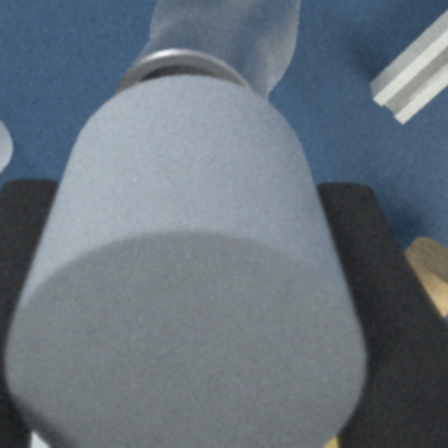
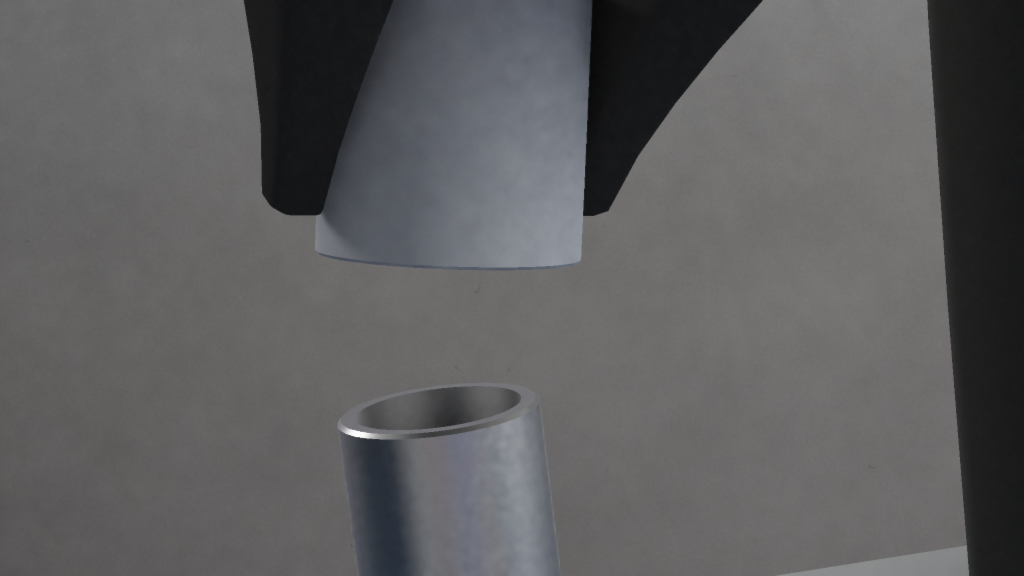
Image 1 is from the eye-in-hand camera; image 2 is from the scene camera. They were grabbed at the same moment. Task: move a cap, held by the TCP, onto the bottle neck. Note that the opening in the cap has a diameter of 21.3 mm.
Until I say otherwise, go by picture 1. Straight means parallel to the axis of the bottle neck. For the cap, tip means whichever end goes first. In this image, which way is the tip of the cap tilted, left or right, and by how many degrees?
Left, 9.8 degrees
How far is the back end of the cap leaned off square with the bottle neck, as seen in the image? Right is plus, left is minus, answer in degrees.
9.8°
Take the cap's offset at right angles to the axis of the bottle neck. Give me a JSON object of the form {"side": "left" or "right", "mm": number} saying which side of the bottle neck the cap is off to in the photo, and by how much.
{"side": "right", "mm": 2.9}
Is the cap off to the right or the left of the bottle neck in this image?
The right
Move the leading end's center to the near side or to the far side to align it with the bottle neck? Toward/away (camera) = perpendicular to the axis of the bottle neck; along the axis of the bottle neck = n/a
Far side
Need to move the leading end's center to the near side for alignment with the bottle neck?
No
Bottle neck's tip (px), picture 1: (184, 123)
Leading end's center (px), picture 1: (187, 183)
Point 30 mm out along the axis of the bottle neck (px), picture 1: (117, 279)
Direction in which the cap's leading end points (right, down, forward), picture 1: [0.00, -0.42, 0.91]
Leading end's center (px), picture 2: (448, 256)
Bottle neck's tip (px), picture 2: (438, 407)
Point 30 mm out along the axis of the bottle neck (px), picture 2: (397, 93)
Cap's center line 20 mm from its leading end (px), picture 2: (456, 43)
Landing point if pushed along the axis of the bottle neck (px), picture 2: (466, 400)
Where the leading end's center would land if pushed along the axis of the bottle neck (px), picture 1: (208, 125)
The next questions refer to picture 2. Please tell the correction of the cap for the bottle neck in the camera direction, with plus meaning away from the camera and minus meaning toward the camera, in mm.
-1.3 mm
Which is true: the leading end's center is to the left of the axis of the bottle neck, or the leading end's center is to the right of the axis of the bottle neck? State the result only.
Right
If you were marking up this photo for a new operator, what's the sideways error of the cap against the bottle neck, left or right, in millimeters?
Right, 2.7 mm
